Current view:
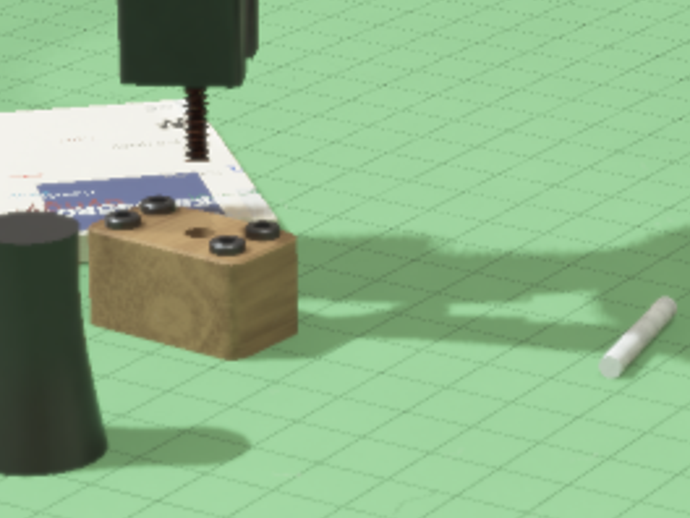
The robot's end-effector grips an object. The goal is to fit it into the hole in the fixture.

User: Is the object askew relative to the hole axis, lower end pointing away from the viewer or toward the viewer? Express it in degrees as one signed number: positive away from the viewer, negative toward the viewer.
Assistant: -15

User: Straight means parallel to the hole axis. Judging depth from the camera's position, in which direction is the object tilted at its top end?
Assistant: Away from the camera's position

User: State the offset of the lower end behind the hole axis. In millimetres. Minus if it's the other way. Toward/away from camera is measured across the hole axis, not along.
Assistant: 0.1

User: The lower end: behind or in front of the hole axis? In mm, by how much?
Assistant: 0.1 mm behind

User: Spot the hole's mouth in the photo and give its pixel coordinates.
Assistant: [199, 232]

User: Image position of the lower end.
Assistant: [197, 161]

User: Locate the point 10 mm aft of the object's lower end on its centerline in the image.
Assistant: [196, 105]

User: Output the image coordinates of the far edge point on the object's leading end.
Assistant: [197, 160]

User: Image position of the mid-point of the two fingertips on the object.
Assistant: [190, 64]

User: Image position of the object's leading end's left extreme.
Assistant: [183, 161]

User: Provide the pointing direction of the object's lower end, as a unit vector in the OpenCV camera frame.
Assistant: [0.01, 1.00, 0.05]

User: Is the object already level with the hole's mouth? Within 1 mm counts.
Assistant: No

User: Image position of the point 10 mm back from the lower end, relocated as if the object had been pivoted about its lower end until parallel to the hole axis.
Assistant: [196, 107]

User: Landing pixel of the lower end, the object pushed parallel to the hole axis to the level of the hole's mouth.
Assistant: [198, 232]

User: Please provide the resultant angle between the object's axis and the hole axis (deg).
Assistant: 15
